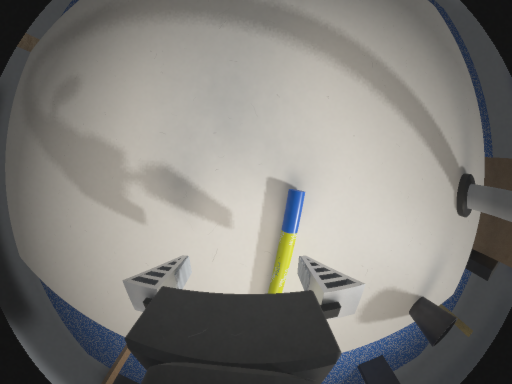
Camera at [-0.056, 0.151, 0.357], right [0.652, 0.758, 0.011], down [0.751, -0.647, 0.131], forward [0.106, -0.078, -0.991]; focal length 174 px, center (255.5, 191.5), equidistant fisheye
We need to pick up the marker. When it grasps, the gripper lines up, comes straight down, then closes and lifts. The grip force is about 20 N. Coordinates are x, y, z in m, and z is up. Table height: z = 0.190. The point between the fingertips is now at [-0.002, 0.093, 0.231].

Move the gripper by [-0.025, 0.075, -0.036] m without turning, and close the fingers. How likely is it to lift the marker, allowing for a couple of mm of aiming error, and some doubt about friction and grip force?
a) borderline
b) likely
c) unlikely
a
